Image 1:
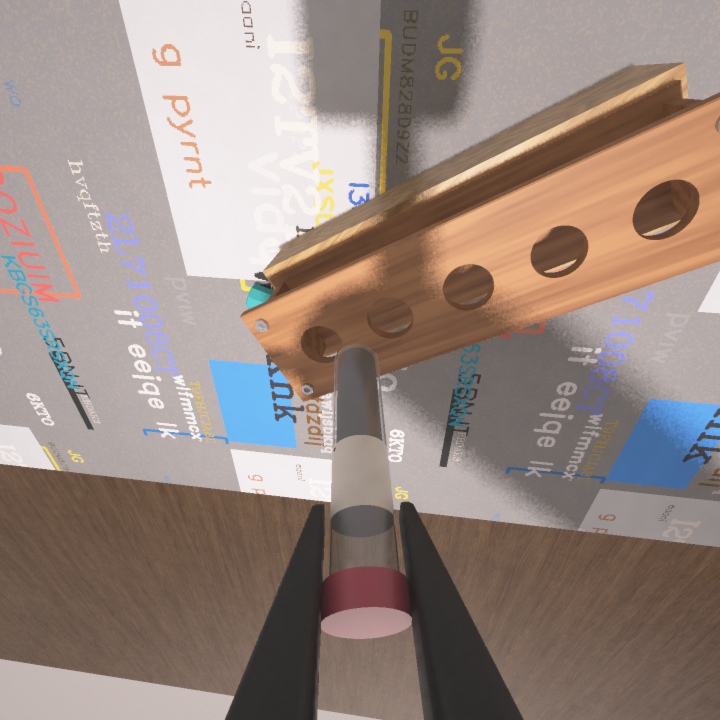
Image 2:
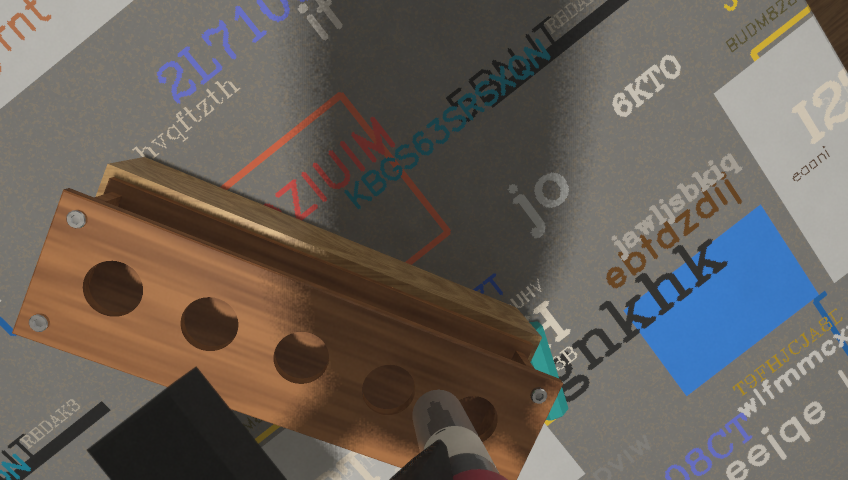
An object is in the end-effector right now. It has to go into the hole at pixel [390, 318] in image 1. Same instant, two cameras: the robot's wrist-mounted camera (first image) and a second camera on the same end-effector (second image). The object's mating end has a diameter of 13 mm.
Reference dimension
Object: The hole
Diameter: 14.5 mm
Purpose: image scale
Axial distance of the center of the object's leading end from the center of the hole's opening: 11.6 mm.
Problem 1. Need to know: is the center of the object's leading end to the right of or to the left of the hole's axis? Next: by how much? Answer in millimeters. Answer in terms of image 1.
7.6 mm left

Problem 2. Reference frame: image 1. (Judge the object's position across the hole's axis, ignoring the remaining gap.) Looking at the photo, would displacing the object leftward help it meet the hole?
No

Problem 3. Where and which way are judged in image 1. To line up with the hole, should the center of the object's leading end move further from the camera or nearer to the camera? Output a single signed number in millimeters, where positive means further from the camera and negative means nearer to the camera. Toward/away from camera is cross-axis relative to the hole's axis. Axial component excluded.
-9.2

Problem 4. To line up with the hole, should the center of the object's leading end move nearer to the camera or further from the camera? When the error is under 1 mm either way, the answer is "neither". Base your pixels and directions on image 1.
nearer

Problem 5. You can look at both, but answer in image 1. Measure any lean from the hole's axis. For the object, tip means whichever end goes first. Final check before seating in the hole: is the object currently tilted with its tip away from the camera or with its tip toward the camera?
It is tilted with its tip 4° toward the camera.

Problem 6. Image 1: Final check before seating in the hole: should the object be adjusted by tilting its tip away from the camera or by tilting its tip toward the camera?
It should be adjusted by tilting its tip 4° away from the camera.

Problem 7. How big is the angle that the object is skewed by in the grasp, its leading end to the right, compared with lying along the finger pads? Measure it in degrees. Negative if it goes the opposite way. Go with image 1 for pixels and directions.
0

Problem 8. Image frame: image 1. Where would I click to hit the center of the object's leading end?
(356, 358)

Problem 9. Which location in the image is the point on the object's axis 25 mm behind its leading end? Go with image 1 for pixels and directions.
(358, 422)

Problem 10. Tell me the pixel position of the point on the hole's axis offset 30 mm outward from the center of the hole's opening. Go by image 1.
(381, 376)

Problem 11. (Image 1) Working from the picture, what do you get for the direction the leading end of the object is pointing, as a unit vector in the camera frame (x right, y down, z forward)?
[-0.05, -0.65, 0.76]

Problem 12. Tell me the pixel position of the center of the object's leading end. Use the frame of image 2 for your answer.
(437, 414)

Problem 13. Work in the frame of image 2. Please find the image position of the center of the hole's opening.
(388, 390)

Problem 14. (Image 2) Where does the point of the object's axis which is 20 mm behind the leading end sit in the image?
(446, 437)

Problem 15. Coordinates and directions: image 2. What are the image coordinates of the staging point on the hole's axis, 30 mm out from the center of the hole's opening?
(395, 444)

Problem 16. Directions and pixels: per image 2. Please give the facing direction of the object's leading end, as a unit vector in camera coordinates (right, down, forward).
[-0.08, 0.01, 1.00]

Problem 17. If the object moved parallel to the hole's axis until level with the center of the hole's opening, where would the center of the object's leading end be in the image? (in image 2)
(432, 395)

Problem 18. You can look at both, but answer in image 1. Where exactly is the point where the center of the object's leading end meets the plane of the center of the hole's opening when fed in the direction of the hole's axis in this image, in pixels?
(361, 338)
